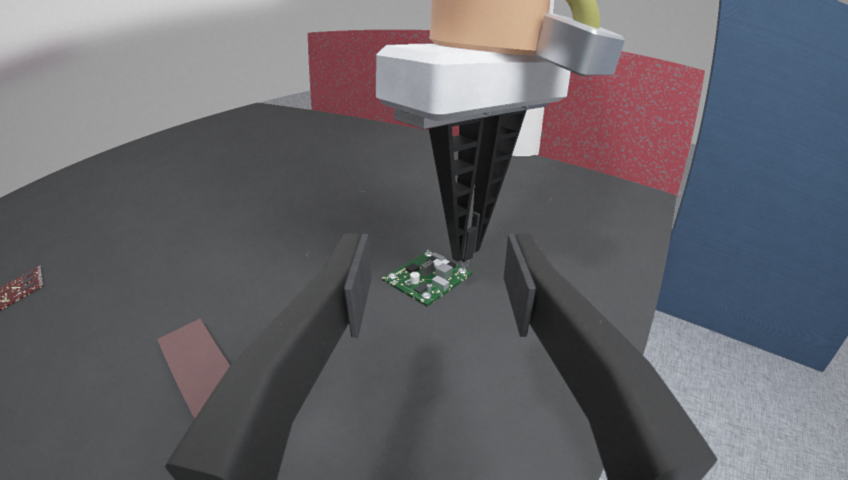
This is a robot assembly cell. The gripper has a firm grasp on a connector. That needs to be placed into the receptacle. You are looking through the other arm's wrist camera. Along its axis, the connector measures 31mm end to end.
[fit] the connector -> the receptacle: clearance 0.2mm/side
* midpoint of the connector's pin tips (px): [465, 268]
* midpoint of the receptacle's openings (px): [427, 263]
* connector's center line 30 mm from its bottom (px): [470, 230]
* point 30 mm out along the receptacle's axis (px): [428, 226]
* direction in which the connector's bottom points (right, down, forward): [-0.07, 0.84, 0.53]
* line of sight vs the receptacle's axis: 55.8 deg
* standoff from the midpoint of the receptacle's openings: 7.7 mm
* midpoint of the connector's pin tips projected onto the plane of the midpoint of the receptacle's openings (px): [464, 277]
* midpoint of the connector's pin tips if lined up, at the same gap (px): [428, 254]
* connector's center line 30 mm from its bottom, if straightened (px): [468, 229]
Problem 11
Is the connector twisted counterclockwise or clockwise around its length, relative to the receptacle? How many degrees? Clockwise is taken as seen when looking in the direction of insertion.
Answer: Unclear from this view: probably between 23.0 deg clockwise and 26.0 deg counterclockwise. I'd look again from closer, or from another side.
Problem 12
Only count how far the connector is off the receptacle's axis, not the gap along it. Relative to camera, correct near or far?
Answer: Far
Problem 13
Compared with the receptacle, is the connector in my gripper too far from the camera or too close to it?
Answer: It's too close to the camera.
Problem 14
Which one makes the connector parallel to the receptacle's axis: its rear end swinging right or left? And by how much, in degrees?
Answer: left, 3.2 deg
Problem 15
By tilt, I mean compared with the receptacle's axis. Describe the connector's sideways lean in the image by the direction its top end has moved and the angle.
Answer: Right, 3.2°
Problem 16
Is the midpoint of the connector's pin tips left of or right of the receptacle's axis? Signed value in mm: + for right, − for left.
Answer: +26.2
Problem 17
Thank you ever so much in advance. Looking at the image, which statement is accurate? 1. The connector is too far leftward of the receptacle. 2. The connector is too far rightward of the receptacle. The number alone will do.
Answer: 2
